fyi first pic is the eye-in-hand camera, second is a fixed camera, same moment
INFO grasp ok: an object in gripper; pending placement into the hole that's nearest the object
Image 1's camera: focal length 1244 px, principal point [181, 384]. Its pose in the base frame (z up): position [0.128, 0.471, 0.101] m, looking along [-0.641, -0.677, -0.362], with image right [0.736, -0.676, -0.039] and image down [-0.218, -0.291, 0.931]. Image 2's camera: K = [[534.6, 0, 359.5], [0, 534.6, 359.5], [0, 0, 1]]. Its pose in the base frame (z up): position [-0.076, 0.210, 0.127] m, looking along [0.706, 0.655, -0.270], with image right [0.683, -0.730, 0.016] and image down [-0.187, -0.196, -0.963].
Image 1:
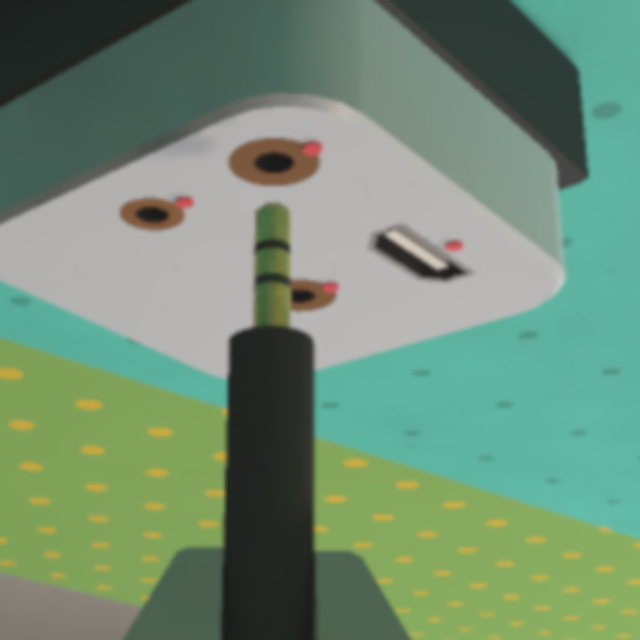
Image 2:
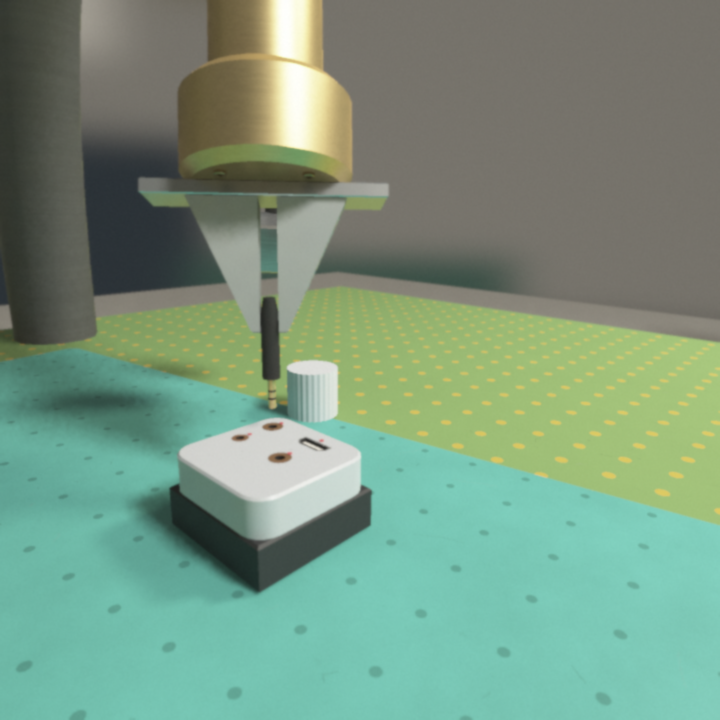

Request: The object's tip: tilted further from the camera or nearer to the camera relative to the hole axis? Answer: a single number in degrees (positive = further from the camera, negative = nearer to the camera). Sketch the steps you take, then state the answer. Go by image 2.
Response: If it were straight, the object would be seen about 69° from end-on
It's seen about 69° from end-on
Its tail end leans 69 - 69 = 0°
Answer: 0

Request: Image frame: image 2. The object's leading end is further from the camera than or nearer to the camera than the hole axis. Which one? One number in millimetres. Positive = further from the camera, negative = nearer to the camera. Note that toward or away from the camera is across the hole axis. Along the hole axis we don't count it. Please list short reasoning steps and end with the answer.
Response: Image 2: tip at [272, 407], hole at [272, 426]
Image 1: tip at [273, 208], hole at [274, 162]
Let g be the gap along the axis, d the offset away from image 2's camera, and s the offset to the right in image 2
s ≈ 0.1 mm
In image 2 it looks 8.3 mm out along the axis: 0.92 g + 0.38 d = 8.3
In image 1 it looks 4.4 mm out along the axis: 0.85 g - 0.52 d - 0.02 s = 4.4
Solving: g = 7.5 mm, d = 3.7 mm
Answer: 3.7
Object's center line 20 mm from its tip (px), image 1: [270, 403]
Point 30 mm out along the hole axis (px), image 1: [270, 444]
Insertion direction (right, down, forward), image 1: [0.04, -0.93, 0.36]
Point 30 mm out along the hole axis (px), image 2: [270, 361]
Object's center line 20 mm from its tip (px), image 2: [271, 364]
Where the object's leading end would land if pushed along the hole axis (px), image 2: [272, 423]
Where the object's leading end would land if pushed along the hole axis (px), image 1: [274, 142]

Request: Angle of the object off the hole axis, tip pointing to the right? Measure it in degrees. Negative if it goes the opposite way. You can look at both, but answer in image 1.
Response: 0
